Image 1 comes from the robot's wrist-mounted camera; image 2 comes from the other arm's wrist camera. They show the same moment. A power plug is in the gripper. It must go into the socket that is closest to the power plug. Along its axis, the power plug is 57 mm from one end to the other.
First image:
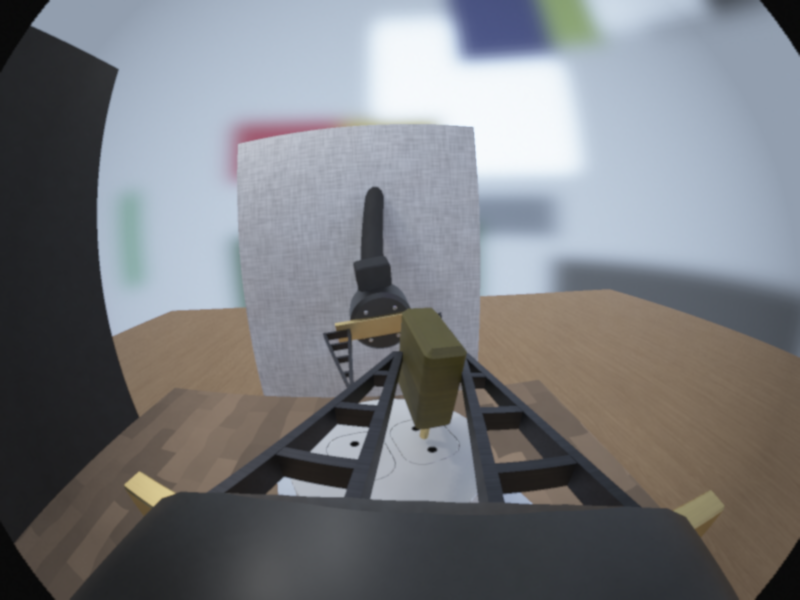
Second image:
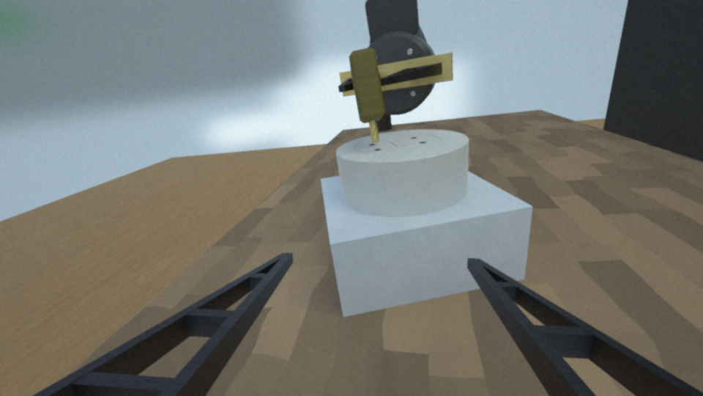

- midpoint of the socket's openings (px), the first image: [423, 438]
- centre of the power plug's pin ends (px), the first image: [418, 423]
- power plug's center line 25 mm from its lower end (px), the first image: [423, 386]
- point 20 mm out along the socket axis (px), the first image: [423, 406]
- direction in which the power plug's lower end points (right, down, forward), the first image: [-0.07, 0.92, 0.38]
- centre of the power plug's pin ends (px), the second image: [375, 142]
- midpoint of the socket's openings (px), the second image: [374, 147]
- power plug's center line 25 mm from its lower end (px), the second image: [369, 106]
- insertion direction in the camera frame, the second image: [0.13, 0.92, 0.38]
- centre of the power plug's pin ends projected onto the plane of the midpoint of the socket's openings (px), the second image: [376, 149]
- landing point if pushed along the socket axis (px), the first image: [418, 430]

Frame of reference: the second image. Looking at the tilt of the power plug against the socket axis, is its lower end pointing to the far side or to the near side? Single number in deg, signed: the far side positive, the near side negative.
-12

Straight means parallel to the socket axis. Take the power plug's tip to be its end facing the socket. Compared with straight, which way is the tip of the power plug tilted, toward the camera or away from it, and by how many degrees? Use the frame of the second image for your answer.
Toward the camera, 12°

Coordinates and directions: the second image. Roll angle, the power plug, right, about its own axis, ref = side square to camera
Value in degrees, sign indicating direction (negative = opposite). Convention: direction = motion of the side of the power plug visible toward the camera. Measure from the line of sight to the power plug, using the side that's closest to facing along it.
3

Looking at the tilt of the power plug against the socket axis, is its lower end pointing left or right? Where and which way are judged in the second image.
right

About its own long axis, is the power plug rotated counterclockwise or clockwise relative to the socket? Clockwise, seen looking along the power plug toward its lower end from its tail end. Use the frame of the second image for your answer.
clockwise

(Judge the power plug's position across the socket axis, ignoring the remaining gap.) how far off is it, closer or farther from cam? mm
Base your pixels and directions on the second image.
closer, 7.1 mm

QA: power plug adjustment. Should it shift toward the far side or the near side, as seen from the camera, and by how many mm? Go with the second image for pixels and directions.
Far side, 7.1 mm

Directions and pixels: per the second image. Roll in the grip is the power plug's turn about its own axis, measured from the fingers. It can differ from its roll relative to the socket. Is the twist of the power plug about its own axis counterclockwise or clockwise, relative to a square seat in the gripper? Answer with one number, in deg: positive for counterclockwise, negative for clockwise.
19

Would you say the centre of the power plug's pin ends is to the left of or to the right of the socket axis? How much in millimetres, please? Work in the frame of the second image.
1.0 mm right

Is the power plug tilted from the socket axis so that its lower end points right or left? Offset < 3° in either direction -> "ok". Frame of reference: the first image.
left

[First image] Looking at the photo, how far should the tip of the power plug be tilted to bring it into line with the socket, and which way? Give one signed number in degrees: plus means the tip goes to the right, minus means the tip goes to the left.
7°
